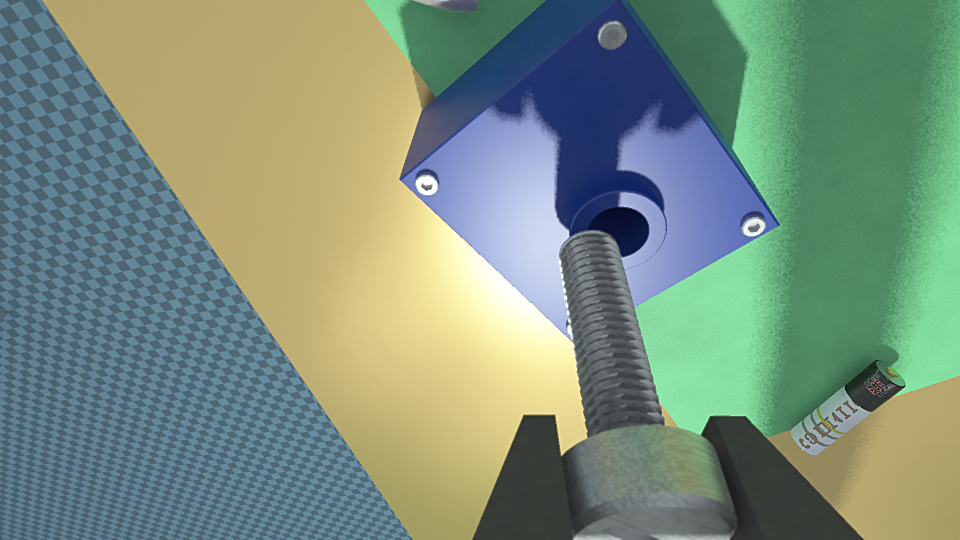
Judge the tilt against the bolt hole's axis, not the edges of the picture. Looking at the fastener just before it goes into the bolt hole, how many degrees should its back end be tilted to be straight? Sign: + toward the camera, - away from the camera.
+7°
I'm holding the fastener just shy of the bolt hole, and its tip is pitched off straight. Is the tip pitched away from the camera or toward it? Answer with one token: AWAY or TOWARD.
TOWARD
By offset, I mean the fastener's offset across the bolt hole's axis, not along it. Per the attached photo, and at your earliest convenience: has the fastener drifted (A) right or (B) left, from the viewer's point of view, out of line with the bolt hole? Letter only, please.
B
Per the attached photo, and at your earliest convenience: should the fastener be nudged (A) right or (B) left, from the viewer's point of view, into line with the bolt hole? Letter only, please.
A
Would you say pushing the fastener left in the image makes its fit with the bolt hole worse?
Yes
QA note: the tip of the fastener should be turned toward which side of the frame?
Right
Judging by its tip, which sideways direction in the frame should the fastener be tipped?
Right
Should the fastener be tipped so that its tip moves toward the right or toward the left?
Its tip should move toward the right.
